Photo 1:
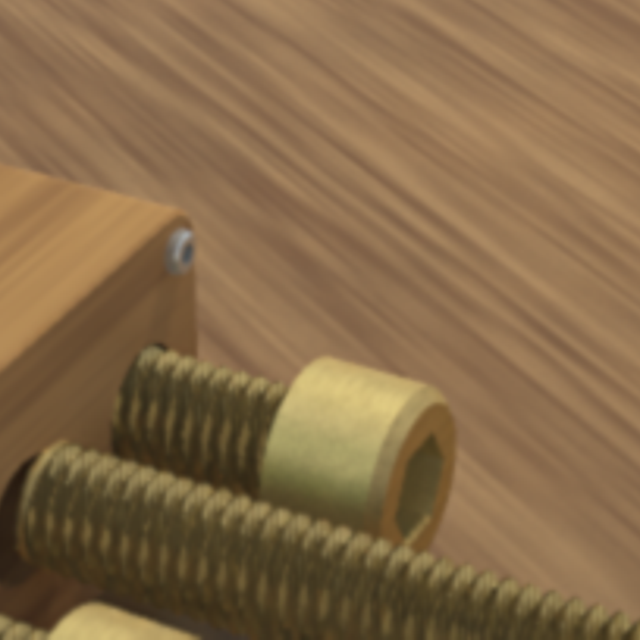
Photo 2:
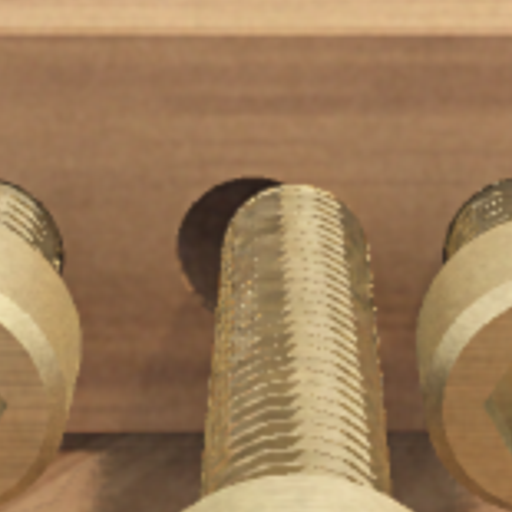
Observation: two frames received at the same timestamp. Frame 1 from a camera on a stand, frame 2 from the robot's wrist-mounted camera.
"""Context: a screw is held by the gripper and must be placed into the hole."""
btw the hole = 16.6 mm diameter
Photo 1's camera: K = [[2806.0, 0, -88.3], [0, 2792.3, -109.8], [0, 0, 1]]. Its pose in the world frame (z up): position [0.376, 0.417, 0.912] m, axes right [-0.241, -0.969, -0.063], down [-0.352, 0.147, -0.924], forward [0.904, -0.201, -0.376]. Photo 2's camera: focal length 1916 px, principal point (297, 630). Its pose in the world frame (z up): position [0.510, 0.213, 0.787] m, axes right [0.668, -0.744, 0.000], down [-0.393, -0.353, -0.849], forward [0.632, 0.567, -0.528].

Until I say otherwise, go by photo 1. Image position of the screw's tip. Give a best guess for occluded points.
(46, 502)
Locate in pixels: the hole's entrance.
(26, 520)
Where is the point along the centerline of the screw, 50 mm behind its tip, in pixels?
(427, 624)
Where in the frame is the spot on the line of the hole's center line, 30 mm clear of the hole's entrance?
(247, 594)
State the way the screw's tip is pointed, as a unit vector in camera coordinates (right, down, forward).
[-0.83, -0.16, 0.54]
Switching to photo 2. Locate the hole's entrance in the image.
(253, 252)
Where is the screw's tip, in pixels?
(294, 253)
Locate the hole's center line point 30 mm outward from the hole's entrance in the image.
(247, 367)
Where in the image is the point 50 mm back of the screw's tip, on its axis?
(296, 463)
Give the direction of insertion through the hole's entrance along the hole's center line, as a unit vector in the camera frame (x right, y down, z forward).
[0.00, -0.53, 0.85]
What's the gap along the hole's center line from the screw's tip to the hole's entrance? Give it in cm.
0.02 cm
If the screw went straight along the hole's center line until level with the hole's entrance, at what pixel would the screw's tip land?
(294, 252)
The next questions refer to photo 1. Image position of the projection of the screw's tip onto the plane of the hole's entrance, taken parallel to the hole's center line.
(45, 502)
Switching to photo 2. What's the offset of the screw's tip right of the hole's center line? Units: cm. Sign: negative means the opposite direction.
0.44
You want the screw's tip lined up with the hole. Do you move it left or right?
left
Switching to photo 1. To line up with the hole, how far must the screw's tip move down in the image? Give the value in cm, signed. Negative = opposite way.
0.28
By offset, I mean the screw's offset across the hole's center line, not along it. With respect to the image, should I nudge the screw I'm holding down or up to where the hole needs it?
down
